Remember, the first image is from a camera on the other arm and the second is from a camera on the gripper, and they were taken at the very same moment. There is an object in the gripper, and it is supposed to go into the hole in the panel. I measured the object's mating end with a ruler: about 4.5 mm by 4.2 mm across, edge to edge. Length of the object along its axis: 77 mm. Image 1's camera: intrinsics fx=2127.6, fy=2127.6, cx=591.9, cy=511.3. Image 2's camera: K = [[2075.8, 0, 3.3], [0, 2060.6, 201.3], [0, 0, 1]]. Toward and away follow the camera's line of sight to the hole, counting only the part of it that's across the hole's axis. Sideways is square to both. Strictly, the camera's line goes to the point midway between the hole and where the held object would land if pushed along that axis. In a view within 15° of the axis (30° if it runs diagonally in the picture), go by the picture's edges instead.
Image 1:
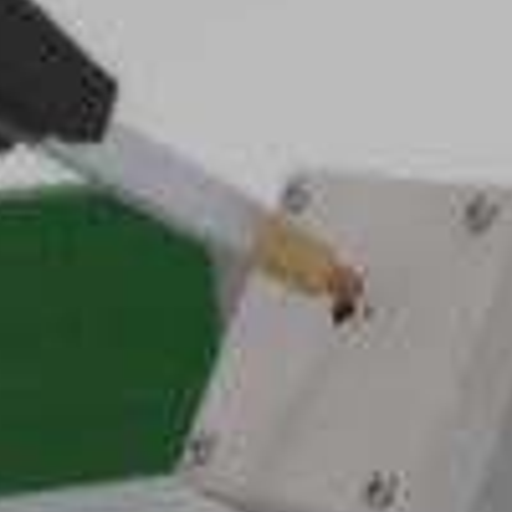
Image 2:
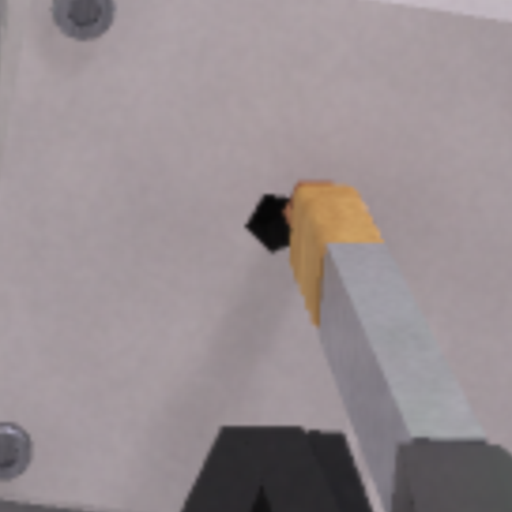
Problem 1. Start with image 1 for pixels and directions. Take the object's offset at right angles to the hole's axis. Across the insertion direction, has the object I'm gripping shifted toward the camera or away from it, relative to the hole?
It has shifted toward the camera.

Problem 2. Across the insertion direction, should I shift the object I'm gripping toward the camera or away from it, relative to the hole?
I should shift it away from the camera.

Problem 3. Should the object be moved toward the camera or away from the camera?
away from the camera

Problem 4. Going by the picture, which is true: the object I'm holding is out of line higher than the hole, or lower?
higher

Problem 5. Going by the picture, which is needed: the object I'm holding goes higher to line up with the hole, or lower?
lower

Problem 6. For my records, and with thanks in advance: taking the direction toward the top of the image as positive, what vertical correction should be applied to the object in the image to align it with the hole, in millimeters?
-3 mm

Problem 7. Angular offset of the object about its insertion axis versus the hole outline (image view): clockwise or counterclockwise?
counterclockwise

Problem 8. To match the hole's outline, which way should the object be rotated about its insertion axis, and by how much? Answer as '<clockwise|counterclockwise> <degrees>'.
clockwise 8

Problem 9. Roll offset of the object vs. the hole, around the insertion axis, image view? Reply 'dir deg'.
ccw 8
